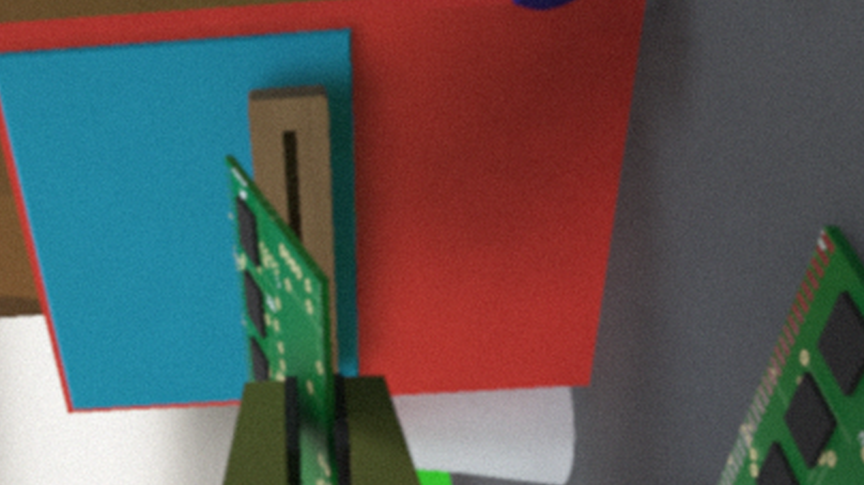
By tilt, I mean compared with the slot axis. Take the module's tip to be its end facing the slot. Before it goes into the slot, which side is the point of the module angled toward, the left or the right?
It's angled toward the left.
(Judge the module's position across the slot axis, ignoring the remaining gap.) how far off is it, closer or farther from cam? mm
closer, 7 mm
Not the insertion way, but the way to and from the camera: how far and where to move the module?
7 mm farther from the camera
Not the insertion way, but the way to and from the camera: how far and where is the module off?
7 mm too close to the camera
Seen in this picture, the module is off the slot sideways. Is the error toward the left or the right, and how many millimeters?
Toward the left, 11 mm
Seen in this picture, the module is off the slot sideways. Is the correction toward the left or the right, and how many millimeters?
Toward the right, 11 mm
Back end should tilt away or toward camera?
away
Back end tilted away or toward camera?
toward
